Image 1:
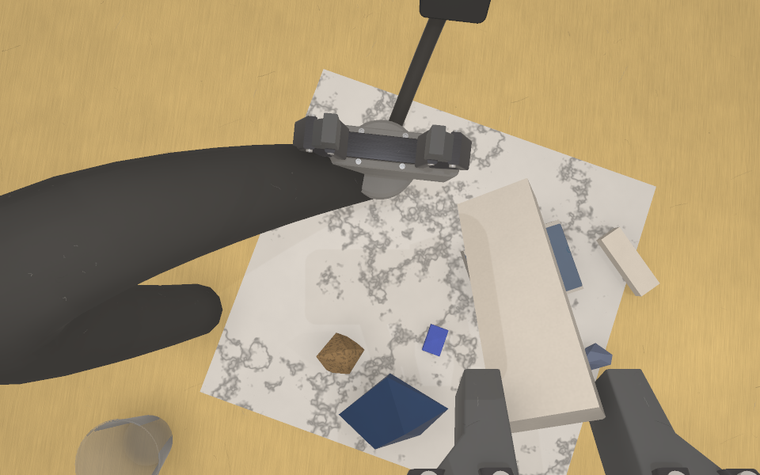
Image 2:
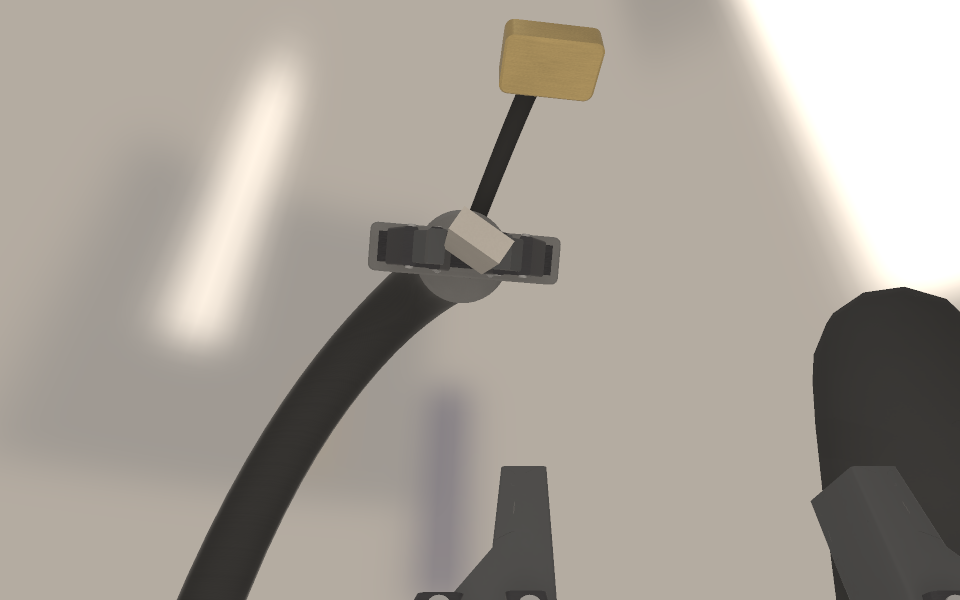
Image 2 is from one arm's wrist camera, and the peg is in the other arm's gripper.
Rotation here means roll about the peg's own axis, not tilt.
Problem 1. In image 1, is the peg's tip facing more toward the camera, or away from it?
away
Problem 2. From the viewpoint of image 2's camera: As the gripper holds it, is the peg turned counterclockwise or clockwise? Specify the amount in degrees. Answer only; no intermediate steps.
clockwise, 30.2°
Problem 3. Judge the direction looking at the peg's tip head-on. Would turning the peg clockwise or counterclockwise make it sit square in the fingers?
counterclockwise
